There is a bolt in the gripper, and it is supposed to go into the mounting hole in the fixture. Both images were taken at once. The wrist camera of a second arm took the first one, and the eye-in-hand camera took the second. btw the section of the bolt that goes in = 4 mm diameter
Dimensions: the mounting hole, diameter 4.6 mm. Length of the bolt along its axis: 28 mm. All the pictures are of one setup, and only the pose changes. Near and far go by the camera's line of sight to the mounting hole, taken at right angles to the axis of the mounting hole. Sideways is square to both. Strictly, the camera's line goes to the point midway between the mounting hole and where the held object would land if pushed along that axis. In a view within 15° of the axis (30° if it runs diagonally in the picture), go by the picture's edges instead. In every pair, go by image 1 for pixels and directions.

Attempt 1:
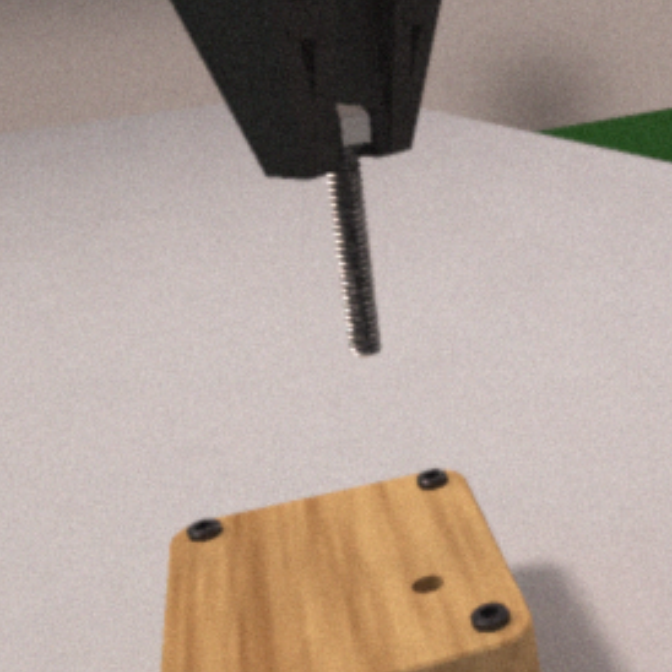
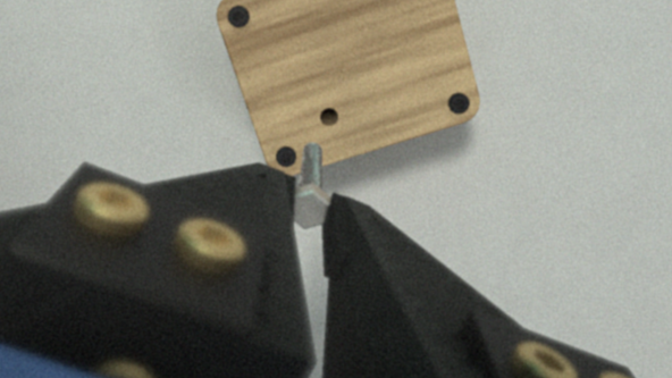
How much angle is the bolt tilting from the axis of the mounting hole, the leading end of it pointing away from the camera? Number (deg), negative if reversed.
+3

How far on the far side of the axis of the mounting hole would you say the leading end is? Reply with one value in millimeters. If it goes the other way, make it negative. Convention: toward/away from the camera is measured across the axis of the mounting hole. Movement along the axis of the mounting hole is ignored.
-3.7
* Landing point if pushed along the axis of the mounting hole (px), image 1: [419, 600]

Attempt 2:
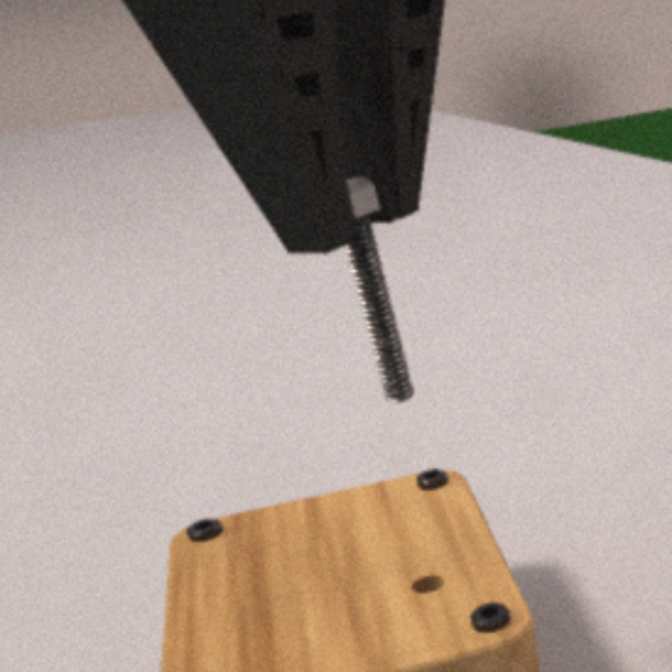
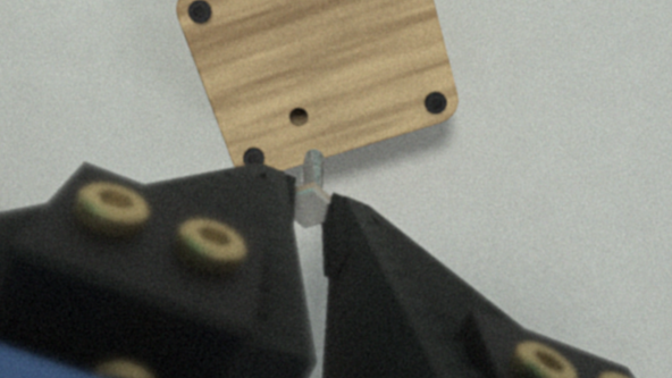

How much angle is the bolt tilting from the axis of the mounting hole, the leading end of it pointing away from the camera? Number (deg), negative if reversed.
+1

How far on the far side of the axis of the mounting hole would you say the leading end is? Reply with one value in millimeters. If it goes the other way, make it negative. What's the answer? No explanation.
+3.3
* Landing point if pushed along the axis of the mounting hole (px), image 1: [435, 570]

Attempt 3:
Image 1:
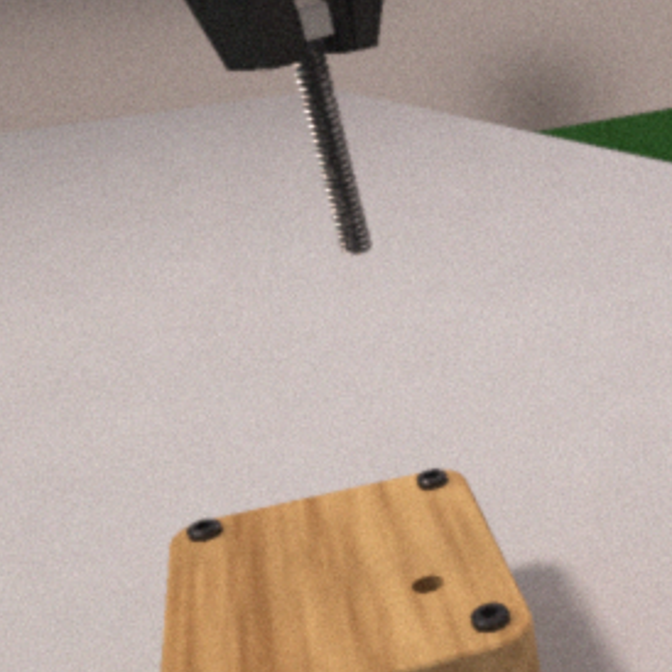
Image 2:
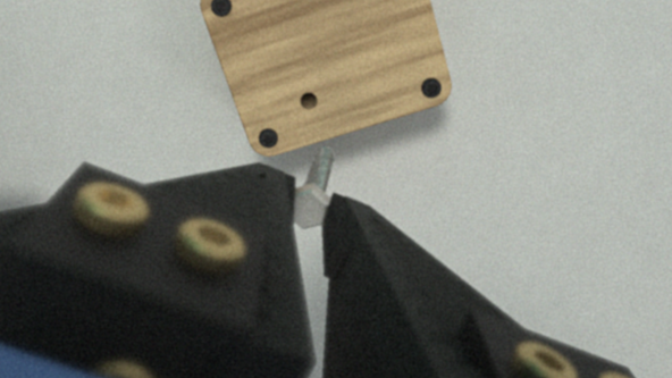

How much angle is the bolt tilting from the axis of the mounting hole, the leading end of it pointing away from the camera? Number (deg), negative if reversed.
+7

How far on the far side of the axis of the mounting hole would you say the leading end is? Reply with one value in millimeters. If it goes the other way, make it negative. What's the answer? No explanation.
+3.4
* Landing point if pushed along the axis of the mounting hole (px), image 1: [424, 572]

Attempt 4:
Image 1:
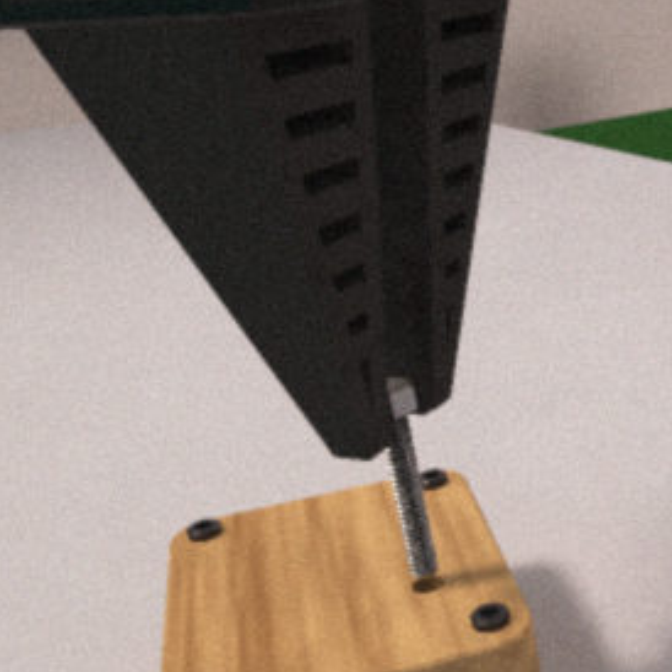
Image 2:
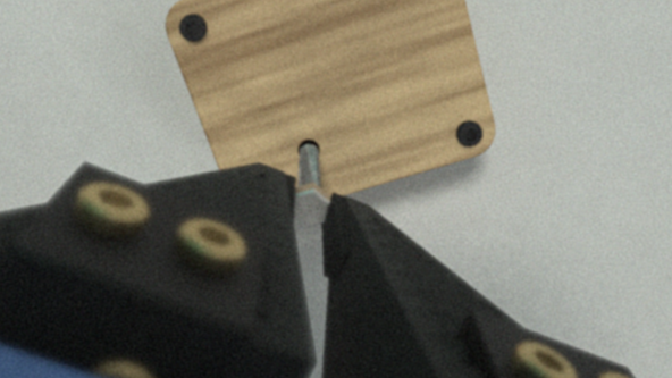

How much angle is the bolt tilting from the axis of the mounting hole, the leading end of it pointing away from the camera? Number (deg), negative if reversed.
0

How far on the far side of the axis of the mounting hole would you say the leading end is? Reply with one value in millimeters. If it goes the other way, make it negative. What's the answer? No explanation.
0.0
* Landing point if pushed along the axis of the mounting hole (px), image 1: [427, 584]

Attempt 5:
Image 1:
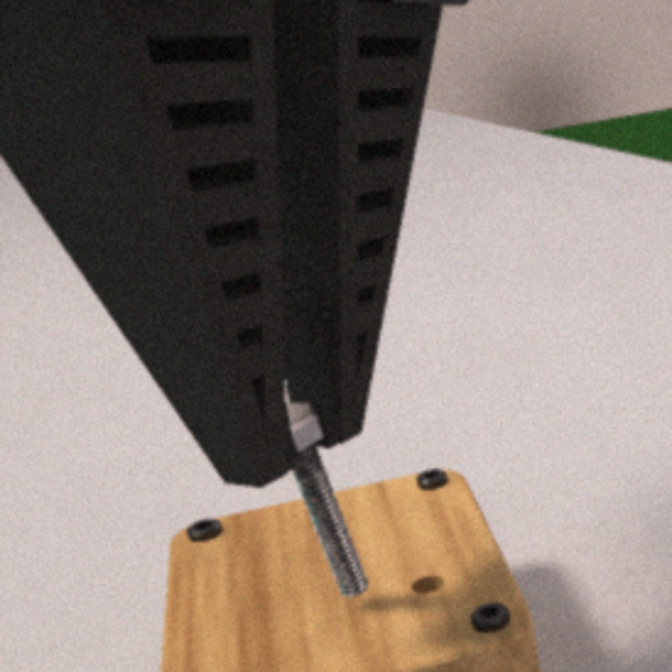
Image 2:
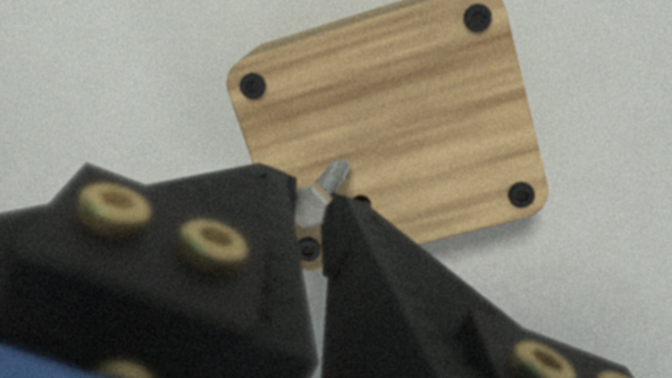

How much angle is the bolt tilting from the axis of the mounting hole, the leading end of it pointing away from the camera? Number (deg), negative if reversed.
+7

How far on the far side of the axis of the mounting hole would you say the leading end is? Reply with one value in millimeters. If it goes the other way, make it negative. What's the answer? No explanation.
-1.5
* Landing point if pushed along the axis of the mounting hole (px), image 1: [359, 606]

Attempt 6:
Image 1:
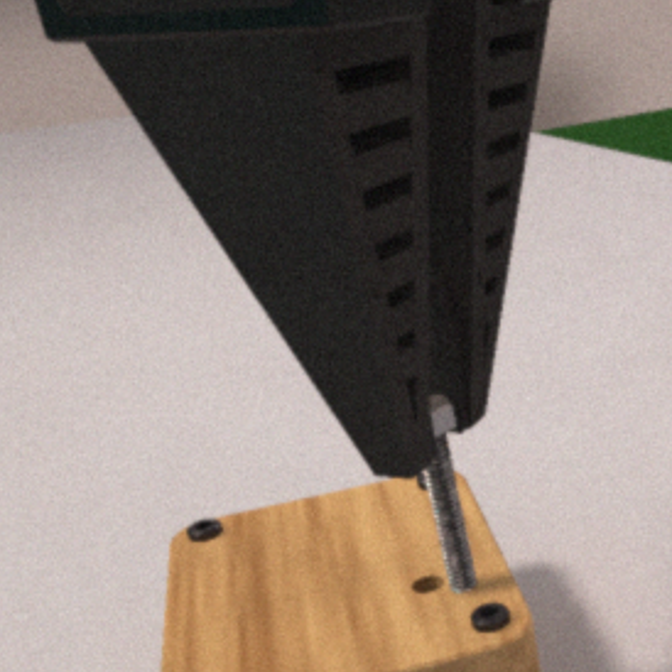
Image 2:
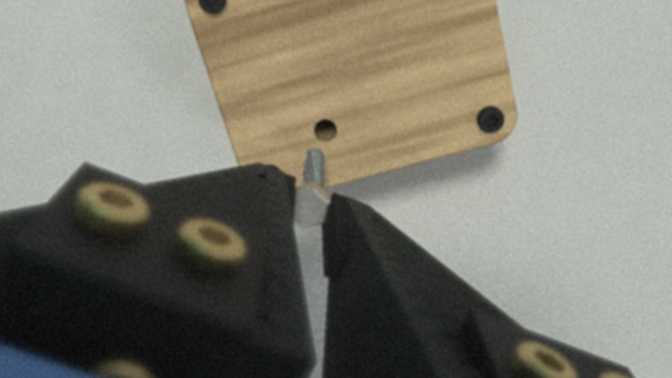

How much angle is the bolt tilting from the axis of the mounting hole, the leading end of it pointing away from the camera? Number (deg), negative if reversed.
+1

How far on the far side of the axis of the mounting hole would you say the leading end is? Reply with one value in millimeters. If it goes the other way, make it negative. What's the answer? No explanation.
-3.0
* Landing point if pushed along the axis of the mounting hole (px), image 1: [464, 588]
